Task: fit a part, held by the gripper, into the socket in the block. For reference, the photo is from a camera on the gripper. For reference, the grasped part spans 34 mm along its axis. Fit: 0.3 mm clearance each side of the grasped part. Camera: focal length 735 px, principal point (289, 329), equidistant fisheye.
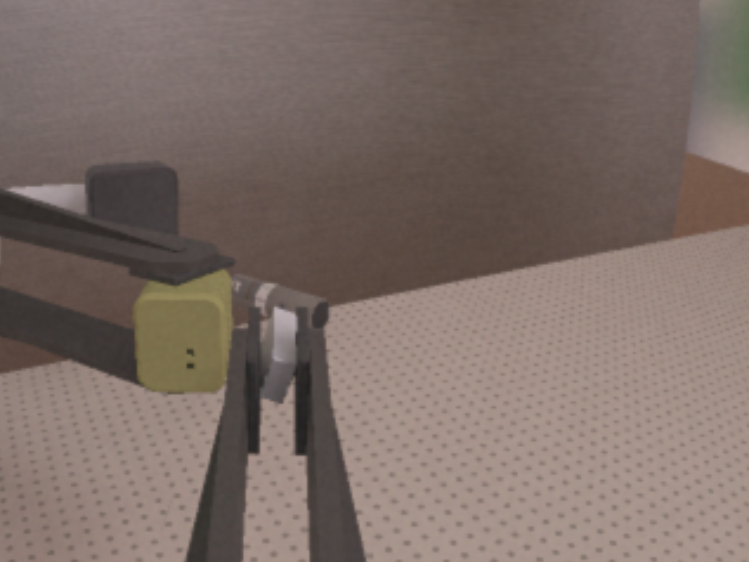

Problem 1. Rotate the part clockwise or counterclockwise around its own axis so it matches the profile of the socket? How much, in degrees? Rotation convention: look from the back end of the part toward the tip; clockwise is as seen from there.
Unclear from this view: probably between 14° counterclockwise and 45° counterclockwise. A closer look or another angle would help.
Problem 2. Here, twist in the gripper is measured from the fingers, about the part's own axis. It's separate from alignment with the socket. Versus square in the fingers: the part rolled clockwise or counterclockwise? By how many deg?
Unclear from this view: probably between 43° clockwise and 12° clockwise. A closer look or another angle would help.
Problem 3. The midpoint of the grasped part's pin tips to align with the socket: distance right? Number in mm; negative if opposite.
-17.6
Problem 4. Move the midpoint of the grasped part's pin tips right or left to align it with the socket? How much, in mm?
left, 17.6 mm
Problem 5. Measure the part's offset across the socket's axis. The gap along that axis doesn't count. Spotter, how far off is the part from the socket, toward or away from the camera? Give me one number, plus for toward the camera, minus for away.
+16.4 mm
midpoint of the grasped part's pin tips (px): (278, 313)
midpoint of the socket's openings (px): (190, 359)
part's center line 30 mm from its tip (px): (278, 371)
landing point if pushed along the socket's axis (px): (278, 305)
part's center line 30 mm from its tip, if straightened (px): (278, 371)
